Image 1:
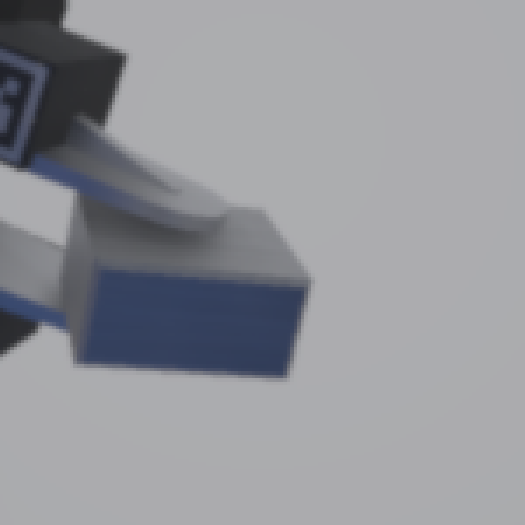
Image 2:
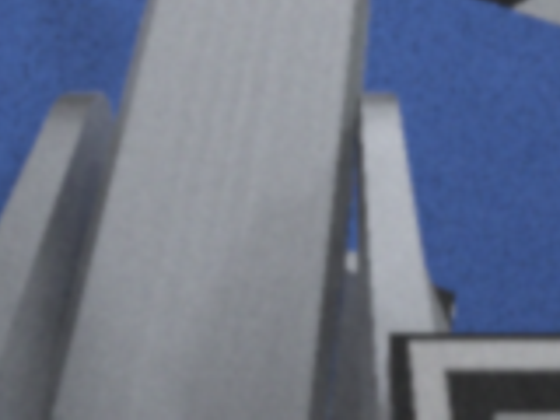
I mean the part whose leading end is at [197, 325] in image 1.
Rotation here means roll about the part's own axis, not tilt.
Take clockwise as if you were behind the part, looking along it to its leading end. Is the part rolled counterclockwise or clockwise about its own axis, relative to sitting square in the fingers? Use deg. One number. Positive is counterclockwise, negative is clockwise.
-7
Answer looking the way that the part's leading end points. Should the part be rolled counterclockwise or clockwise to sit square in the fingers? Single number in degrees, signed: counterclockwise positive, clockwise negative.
7
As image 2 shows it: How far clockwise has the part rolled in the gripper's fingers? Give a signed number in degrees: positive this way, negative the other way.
7
